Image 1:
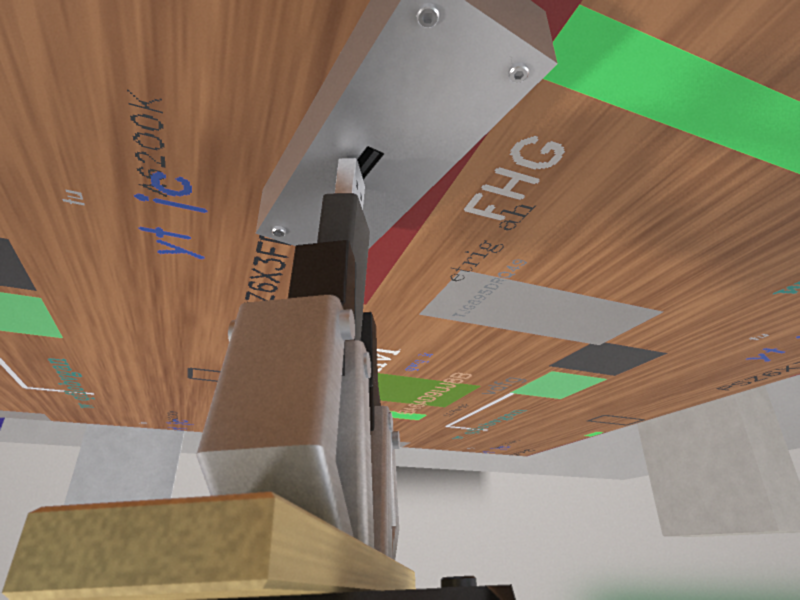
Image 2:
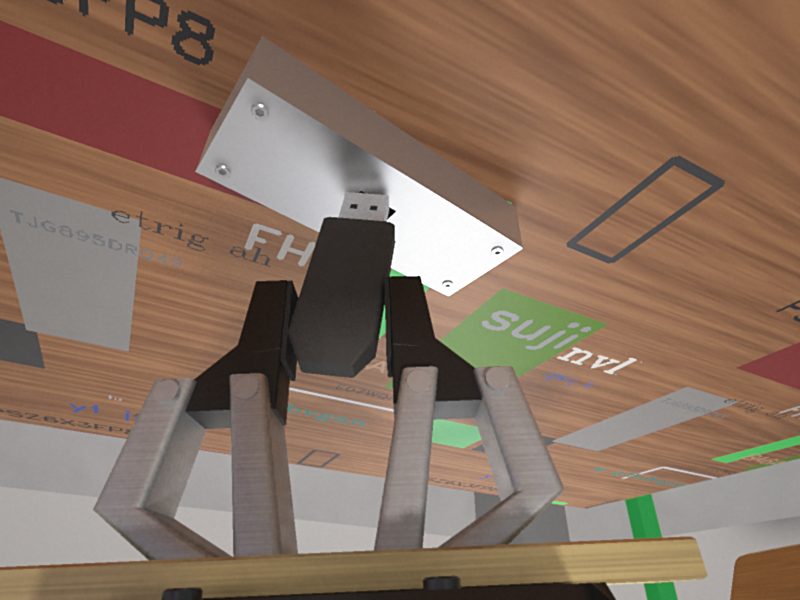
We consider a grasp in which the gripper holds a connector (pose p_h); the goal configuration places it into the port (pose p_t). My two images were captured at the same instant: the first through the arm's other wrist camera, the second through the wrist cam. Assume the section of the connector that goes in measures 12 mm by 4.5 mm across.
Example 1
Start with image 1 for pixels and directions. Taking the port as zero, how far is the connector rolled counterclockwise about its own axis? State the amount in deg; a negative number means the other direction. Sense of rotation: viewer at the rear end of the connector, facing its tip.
38

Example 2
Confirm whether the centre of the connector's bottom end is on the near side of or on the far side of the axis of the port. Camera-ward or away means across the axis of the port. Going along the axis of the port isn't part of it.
Far side

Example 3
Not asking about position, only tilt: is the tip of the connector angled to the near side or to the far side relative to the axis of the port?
Near side

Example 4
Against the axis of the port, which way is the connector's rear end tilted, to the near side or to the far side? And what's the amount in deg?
6° to the far side

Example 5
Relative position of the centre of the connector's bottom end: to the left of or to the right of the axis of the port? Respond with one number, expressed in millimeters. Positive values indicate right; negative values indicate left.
-2.9

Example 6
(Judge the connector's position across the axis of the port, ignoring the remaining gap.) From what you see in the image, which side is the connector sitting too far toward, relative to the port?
The left

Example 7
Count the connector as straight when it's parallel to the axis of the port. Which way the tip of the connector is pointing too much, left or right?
It points too much to the right.
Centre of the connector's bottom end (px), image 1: (352, 172)
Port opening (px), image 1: (364, 164)
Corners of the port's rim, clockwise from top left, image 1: (367, 145), (385, 153), (361, 182), (344, 175)
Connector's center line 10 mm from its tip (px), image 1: (348, 206)
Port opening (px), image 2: (374, 206)
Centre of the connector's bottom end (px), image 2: (367, 199)
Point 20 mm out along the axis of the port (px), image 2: (370, 262)
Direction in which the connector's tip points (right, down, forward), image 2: [0.12, -0.78, 0.61]
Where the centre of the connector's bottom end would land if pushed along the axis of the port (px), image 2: (367, 197)
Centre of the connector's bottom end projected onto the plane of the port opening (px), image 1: (352, 170)

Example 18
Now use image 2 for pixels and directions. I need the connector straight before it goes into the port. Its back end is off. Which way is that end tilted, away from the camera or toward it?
Toward the camera.

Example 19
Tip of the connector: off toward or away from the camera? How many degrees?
Away, 3°

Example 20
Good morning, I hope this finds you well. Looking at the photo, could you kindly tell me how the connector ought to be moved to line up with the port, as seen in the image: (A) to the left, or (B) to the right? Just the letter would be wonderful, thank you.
B
